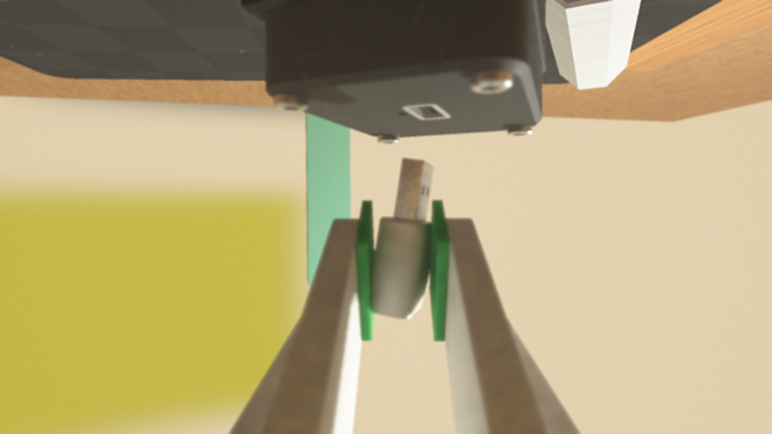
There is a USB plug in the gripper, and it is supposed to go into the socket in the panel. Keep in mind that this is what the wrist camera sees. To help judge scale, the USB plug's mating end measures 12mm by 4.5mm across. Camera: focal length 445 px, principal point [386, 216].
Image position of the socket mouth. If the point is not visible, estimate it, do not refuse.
[427, 112]
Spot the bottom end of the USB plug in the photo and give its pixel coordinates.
[419, 162]
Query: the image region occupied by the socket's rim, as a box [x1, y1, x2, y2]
[406, 105, 446, 118]
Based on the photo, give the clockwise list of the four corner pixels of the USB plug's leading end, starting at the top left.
[401, 157], [424, 160], [434, 166], [414, 164]
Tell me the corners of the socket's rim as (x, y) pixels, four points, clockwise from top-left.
[406, 107], [430, 105], [446, 116], [424, 118]
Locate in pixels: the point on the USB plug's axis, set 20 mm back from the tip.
[404, 257]
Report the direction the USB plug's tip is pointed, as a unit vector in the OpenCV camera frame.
[0.15, -0.99, -0.04]
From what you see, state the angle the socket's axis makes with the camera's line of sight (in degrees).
78°
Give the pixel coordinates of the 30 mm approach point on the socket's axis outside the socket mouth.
[428, 253]
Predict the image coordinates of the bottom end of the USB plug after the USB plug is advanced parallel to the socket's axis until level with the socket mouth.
[418, 110]
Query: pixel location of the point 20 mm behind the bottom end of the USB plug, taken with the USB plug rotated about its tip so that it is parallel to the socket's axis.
[419, 258]
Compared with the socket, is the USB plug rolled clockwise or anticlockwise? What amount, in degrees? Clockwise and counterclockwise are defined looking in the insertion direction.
Clockwise, 6°
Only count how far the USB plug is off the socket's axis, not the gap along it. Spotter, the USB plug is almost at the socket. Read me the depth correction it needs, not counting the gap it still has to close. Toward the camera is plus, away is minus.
-2.6 mm
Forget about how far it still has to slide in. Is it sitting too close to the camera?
Yes
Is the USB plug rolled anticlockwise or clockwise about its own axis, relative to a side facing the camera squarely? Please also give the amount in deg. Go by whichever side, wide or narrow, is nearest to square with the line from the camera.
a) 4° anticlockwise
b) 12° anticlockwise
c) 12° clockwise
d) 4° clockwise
b
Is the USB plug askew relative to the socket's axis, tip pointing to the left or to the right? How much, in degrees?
Right, 9°
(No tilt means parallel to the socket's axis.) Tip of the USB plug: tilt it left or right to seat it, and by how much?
Left by 9°
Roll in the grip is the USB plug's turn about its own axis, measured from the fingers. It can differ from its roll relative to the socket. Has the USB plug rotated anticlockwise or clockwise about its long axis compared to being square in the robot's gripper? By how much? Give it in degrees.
Anticlockwise, 14°
